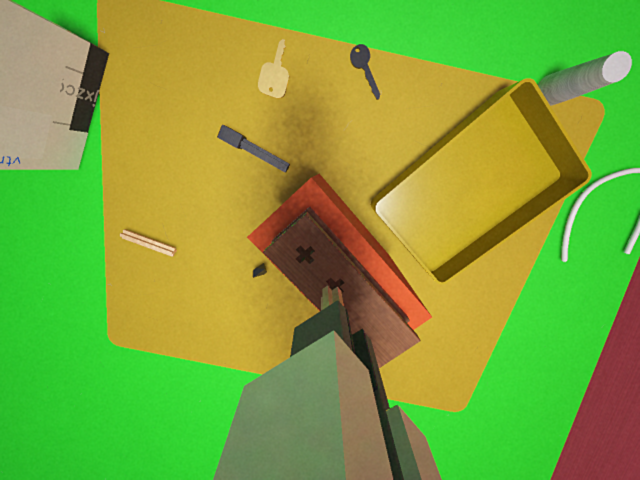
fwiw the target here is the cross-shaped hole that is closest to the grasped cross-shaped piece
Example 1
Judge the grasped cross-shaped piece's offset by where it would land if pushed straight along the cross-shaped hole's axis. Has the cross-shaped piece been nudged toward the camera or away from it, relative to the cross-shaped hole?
Away from it
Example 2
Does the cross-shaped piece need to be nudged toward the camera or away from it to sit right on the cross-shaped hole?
Toward it
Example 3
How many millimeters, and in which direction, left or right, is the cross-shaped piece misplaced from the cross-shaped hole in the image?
2 mm, left
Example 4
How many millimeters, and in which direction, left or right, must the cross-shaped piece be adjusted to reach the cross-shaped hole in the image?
2 mm, right
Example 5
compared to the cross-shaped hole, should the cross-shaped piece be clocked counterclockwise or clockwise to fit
counterclockwise
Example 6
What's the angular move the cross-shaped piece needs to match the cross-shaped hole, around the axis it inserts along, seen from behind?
5.0 degrees counterclockwise
